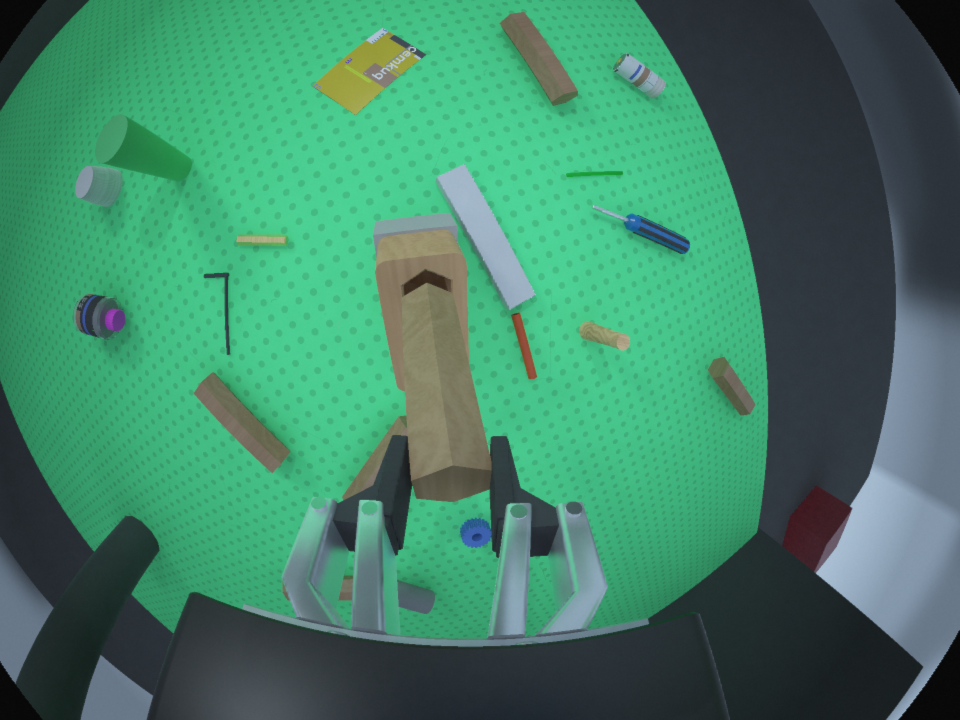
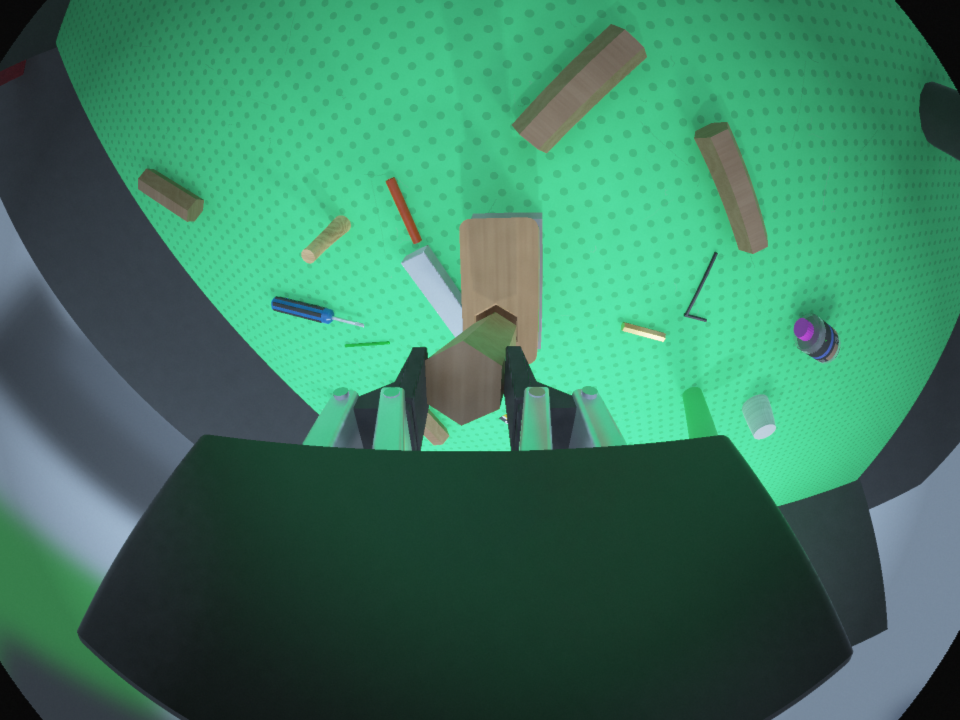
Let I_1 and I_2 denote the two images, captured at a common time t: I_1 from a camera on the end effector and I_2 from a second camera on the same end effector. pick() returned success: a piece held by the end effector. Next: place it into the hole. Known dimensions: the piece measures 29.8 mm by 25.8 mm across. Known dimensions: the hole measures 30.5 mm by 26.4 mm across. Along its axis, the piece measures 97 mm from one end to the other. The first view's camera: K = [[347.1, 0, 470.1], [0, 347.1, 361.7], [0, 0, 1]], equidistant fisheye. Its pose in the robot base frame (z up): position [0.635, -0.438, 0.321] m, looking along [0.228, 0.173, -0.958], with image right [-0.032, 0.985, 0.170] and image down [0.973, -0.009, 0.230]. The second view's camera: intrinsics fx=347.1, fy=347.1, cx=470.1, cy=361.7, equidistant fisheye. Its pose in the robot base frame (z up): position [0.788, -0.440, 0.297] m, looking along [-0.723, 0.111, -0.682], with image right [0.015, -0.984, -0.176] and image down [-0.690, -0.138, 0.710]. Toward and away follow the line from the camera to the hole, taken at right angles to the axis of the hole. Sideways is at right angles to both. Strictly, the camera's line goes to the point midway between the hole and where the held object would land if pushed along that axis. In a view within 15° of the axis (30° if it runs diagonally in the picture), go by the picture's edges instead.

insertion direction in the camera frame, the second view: [0.21, -0.33, 0.92]
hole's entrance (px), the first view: [428, 295]
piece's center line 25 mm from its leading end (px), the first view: [432, 339]
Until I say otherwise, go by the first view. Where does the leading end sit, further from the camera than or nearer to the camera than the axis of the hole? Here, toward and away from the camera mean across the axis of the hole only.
nearer
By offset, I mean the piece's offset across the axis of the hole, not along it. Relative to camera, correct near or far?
Far
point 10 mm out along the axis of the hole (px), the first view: [429, 304]
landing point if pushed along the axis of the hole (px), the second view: [498, 330]
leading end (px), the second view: [494, 336]
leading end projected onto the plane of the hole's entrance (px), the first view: [425, 293]
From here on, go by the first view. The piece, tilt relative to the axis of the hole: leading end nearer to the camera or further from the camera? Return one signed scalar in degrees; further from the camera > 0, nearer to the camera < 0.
-6
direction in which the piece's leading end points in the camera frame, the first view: [-0.17, -0.71, 0.69]
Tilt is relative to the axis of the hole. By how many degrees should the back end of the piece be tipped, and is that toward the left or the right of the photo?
2°, toward the right.
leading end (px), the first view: [428, 307]
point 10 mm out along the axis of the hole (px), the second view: [493, 332]
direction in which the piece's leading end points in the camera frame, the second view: [0.18, -0.24, 0.96]
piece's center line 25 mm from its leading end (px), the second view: [489, 344]
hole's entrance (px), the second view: [496, 328]
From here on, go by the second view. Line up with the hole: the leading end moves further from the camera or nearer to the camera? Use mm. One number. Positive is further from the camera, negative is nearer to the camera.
-1
